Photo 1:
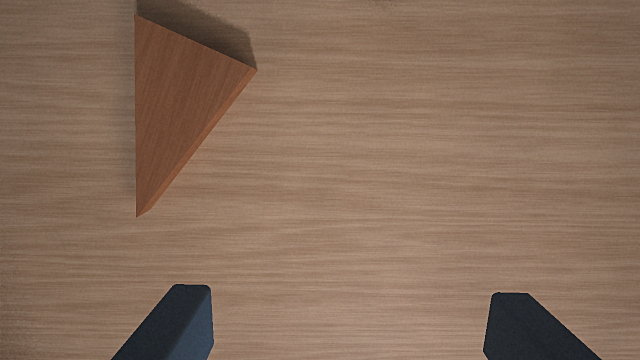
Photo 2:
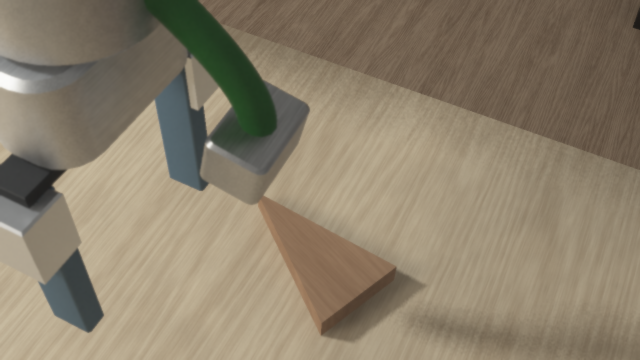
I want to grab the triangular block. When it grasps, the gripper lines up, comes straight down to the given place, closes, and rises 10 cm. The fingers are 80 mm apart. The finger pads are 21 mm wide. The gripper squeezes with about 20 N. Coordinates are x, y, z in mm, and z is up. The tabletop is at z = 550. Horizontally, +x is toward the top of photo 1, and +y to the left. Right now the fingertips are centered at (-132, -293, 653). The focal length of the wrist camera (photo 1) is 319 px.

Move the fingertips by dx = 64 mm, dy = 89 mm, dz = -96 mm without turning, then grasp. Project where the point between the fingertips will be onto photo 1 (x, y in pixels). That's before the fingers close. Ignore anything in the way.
(173, 100)

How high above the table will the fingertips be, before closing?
6 mm

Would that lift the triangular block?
Yes

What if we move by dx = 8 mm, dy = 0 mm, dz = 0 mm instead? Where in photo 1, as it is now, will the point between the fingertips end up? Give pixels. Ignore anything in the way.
(349, 296)

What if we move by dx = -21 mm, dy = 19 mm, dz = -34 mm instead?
(294, 310)
